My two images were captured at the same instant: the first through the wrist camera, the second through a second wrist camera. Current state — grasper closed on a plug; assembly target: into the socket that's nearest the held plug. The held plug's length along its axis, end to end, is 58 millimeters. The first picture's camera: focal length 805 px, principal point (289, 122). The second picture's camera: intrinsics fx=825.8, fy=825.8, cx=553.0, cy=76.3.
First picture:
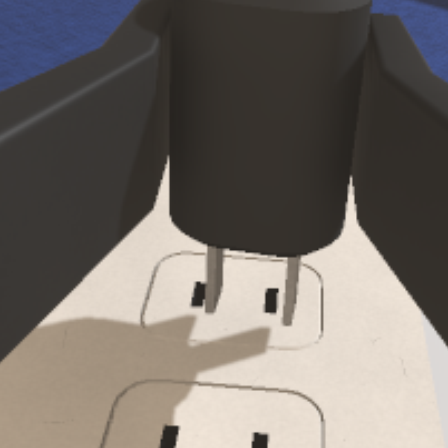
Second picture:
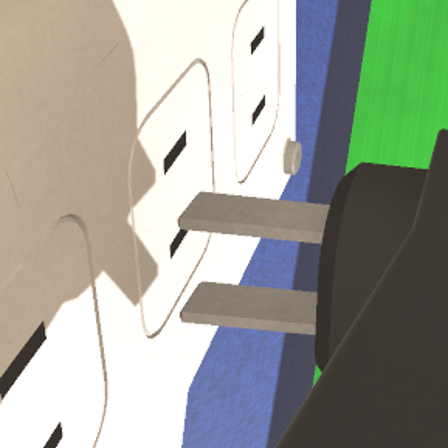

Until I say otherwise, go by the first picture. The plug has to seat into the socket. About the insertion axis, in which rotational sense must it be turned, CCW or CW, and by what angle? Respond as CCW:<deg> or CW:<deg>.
CCW:6
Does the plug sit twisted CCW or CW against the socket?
It sits twisted 6° CW.
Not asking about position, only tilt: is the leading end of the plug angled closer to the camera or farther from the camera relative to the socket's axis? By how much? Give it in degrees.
farther, 1°
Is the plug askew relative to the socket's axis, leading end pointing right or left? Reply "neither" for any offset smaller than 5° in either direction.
neither
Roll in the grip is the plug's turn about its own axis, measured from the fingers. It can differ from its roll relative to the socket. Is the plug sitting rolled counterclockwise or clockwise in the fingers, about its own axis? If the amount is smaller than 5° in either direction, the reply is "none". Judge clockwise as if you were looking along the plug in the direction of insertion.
clockwise
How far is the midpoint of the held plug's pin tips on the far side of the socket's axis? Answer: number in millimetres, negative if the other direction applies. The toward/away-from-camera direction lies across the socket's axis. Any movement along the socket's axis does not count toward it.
-7.6
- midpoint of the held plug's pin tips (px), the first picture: (251, 308)
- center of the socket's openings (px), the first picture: (235, 297)
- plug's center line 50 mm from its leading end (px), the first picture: (270, 23)
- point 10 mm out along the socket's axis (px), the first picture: (238, 250)
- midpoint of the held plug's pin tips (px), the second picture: (188, 256)
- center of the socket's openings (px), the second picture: (178, 195)
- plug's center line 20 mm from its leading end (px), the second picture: (357, 273)
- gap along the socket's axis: 3.8 mm
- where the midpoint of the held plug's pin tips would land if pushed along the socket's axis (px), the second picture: (155, 252)
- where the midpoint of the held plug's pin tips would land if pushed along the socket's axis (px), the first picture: (249, 327)
